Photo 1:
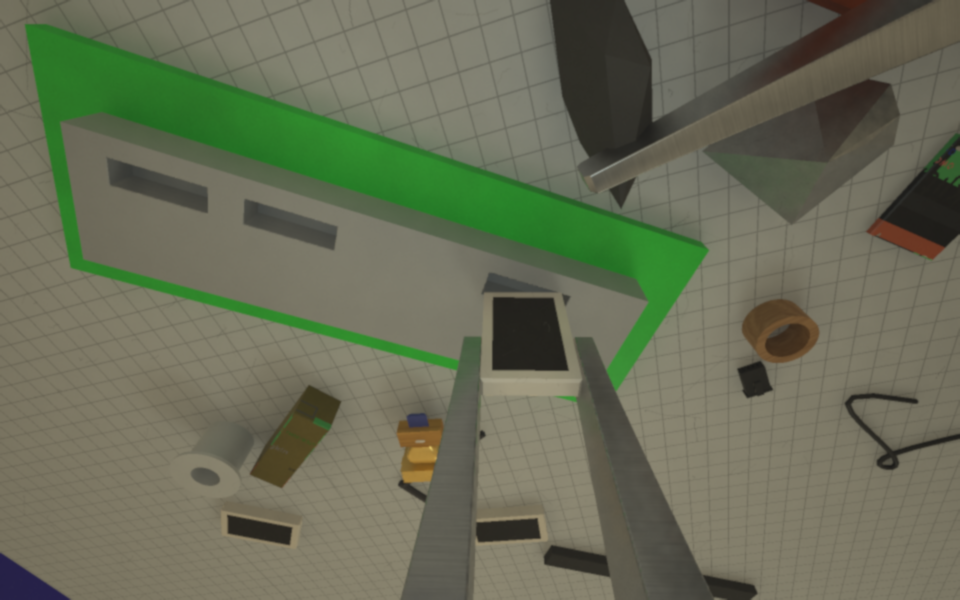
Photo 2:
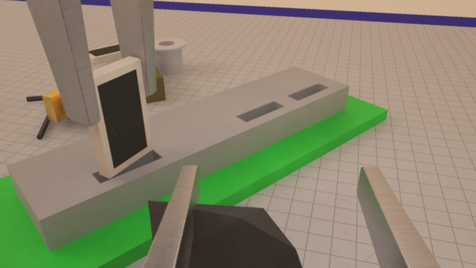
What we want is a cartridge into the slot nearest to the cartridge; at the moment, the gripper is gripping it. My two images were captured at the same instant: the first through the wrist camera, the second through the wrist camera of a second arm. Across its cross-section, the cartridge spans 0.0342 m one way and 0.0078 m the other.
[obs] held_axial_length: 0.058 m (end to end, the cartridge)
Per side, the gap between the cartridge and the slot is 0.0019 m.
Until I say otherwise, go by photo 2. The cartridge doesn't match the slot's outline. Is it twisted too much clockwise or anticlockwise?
anticlockwise

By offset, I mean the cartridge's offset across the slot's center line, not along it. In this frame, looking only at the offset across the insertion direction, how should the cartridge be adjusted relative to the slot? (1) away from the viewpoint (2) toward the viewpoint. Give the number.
2

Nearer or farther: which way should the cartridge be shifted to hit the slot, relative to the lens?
Nearer

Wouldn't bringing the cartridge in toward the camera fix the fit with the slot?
Yes
